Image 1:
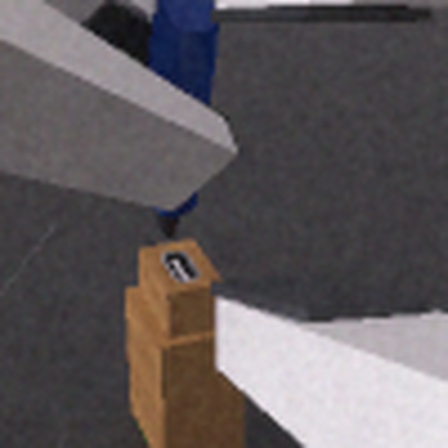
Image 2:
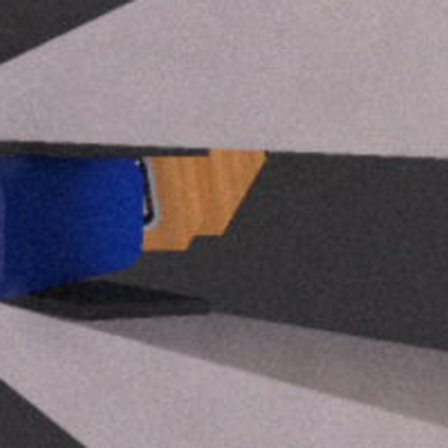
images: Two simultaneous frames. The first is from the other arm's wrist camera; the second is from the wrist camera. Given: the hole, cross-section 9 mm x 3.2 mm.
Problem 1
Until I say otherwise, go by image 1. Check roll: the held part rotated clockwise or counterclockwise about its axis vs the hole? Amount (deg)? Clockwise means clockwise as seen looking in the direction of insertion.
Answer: 2° clockwise
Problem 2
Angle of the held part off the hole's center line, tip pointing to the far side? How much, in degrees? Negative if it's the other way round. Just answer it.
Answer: 21
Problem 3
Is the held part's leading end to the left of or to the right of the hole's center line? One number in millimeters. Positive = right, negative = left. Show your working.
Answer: Tip at (163, 217), hole at (180, 265)
Gap along the axis ≈ 10.6 mm
Pushed straight in, it lands at (166, 277)
Its miss has a component of 14.4 px left
Scale that way ≈ 6.34 px/mm
Offset = 14.4 / 6.34 = 2.3 mm
Answer: -2.3
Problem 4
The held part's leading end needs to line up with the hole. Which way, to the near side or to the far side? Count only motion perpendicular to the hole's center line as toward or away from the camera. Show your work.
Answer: Image 1: tip at (163, 217), hole at (180, 265)
Image 2: tip at (133, 206), hole at (137, 190)
Let g be the gap along the axis, d the offset away from image 1's camera, and s the offset to the right in image 1
s ≈ -2.3 mm
In image 1 it looks 7.5 mm out along the axis: 0.87 g + 0.5 d = 7.5
In image 2 it looks 1.7 mm out along the axis: 0.5 g + 0.79 d + 0.35 s = 1.7
Solving: g = 10.7 mm, d = -3.6 mm
Answer: Far side
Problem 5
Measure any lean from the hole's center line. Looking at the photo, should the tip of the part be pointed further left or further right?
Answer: It should be pointed further right.
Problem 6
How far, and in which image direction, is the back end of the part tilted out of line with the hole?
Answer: 6° to the right
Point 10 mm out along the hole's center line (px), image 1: (178, 209)
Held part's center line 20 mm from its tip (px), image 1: (174, 127)
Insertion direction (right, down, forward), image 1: [0.03, 0.92, 0.38]
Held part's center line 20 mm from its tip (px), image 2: (68, 216)
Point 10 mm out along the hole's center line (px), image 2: (111, 226)
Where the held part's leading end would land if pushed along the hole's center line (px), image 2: (160, 168)
